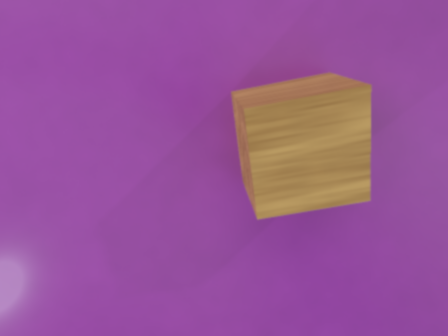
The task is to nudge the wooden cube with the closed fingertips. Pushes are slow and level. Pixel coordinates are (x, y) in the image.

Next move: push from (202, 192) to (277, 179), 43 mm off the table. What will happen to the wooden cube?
It slides, and turns counterclockwise by about 10° (seen from above).
